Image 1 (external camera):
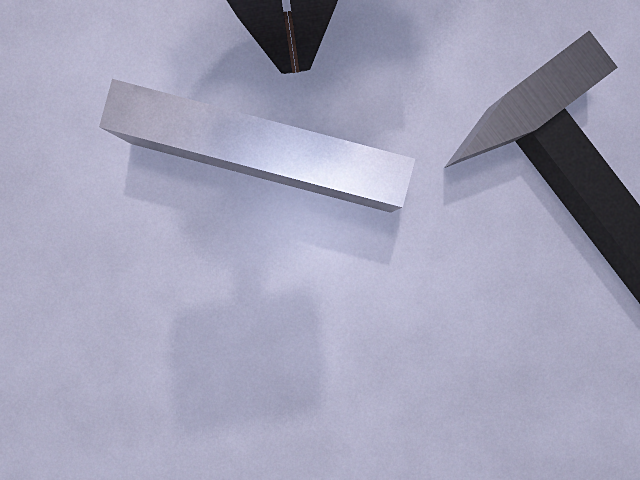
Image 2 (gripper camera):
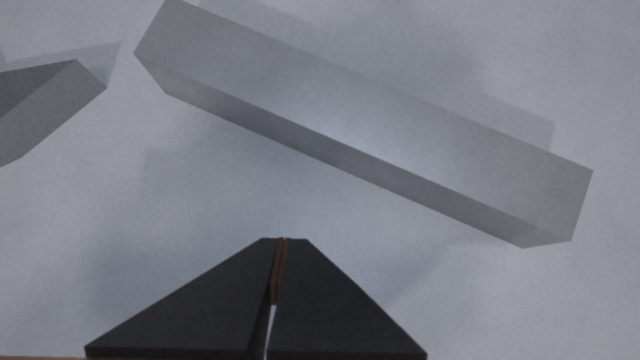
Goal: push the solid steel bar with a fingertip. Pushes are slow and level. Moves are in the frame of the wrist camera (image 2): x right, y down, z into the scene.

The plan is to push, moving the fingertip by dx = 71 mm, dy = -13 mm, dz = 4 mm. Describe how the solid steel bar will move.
It slides, and turns counterclockwise by about 10° (seen from above).

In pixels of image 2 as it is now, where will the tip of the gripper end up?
(508, 204)

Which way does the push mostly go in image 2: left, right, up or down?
right
